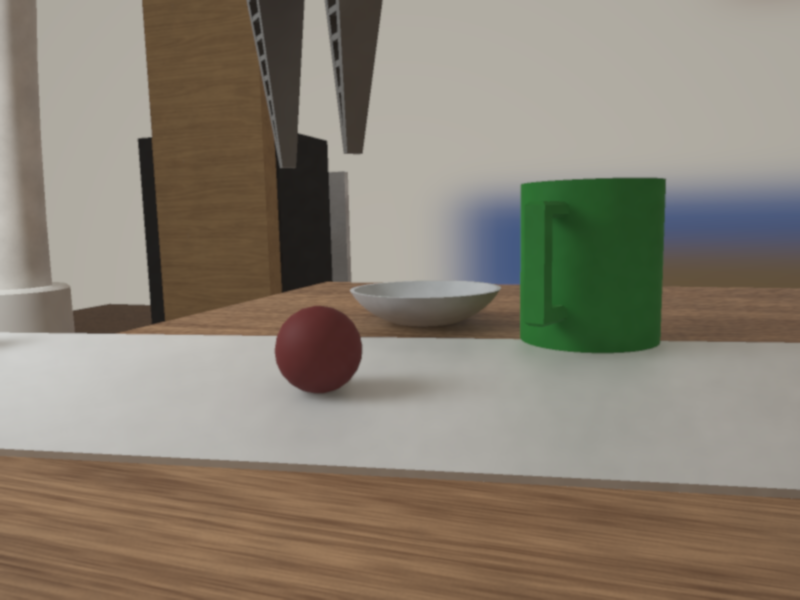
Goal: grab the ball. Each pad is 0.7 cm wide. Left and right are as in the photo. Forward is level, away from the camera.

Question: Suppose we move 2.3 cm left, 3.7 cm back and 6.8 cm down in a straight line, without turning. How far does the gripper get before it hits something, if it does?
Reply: All the way
